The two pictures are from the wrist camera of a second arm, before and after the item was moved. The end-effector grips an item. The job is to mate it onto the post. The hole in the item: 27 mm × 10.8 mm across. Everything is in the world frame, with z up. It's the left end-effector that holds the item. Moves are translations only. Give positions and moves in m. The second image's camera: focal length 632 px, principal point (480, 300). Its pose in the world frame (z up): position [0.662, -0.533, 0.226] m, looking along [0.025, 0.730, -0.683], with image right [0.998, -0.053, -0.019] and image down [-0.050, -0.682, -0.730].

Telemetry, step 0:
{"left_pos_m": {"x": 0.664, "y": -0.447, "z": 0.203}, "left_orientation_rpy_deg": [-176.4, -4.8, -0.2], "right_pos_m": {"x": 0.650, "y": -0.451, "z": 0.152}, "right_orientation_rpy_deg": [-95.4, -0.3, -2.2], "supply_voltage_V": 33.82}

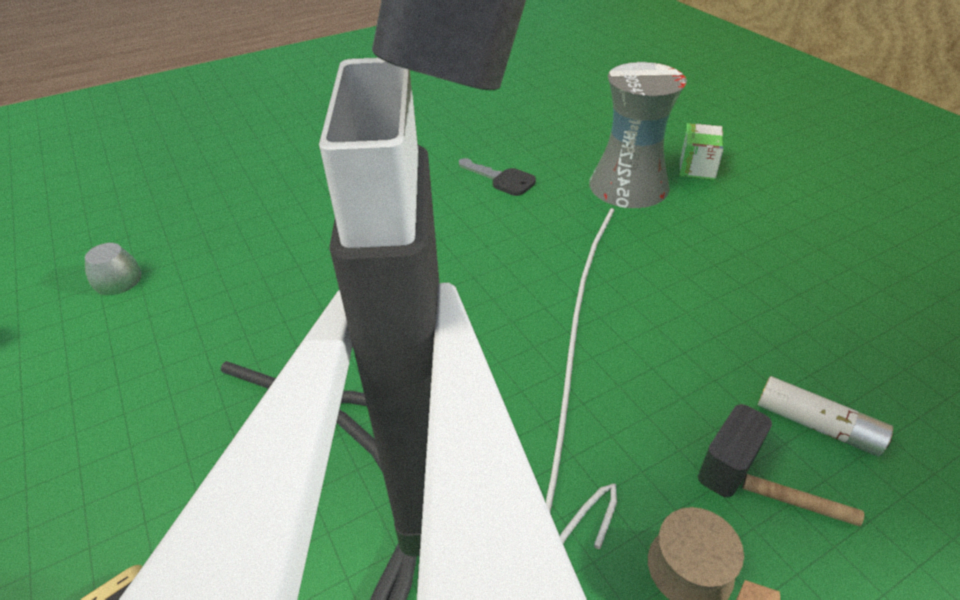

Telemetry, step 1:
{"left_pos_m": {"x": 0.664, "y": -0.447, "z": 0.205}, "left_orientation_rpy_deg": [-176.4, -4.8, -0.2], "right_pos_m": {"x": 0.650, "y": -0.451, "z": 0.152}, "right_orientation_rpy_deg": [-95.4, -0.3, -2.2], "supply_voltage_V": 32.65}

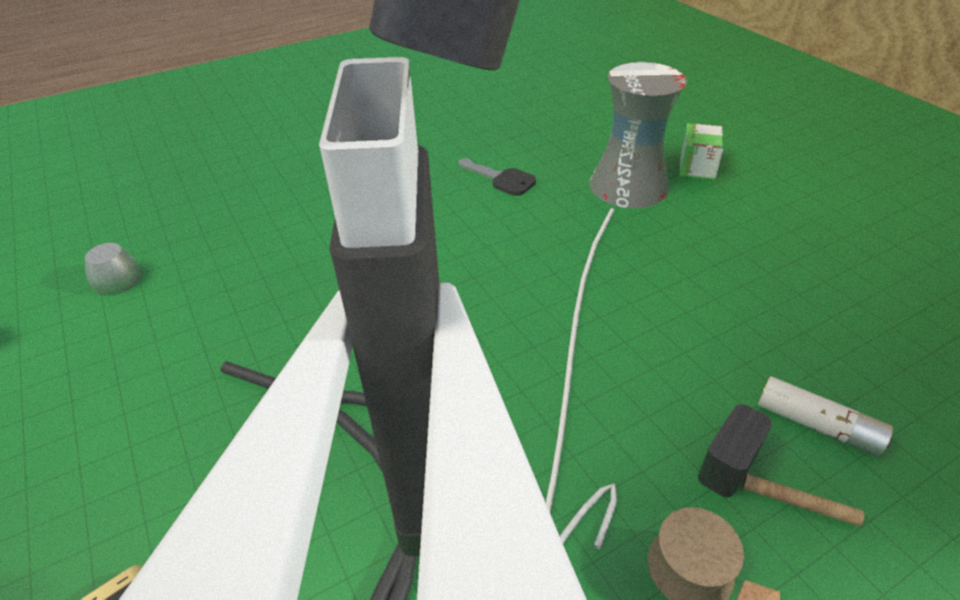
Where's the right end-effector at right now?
{"x": 0.650, "y": -0.451, "z": 0.152}
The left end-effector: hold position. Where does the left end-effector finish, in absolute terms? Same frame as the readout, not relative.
{"x": 0.664, "y": -0.447, "z": 0.205}
